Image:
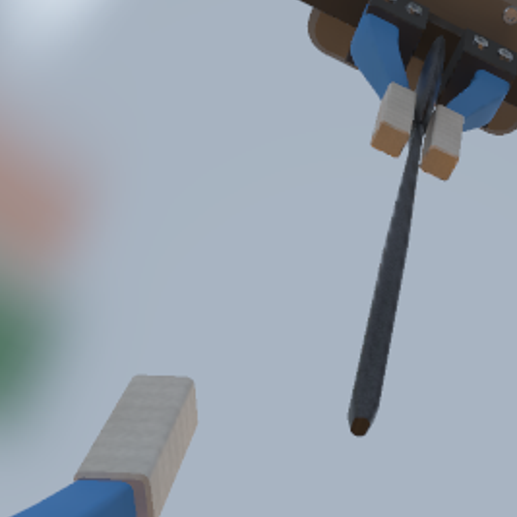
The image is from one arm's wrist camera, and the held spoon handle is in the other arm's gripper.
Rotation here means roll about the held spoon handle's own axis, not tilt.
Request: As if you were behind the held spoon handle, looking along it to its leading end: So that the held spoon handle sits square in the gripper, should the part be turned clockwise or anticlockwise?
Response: Anticlockwise

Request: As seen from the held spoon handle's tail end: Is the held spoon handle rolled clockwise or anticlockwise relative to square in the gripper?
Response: Clockwise
